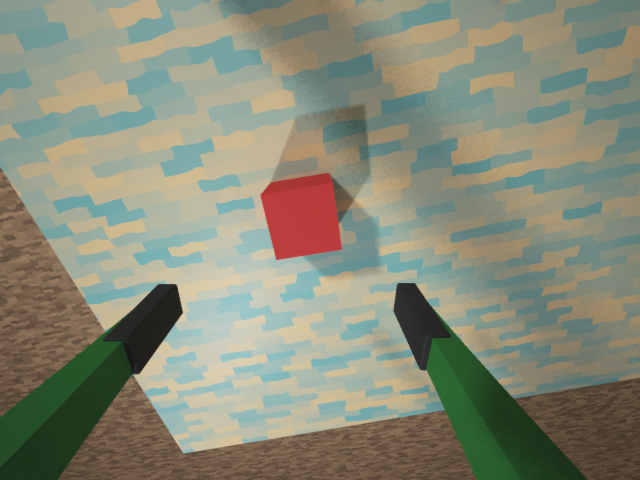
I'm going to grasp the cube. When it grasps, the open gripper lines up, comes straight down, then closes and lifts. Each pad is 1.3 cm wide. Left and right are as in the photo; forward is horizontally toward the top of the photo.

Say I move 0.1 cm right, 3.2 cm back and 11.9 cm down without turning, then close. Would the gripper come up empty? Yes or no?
Yes

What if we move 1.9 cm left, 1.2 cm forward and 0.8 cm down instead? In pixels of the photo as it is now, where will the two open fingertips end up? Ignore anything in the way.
(141, 265) and (351, 265)

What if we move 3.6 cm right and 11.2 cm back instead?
(277, 456) and (434, 452)

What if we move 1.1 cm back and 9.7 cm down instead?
(238, 240) and (358, 240)

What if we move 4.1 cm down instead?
(212, 258) and (375, 258)

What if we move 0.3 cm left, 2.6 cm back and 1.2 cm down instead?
(195, 329) and (377, 327)

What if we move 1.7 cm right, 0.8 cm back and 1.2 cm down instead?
(229, 298) and (419, 297)

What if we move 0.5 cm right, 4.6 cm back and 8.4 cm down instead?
(246, 287) and (365, 287)
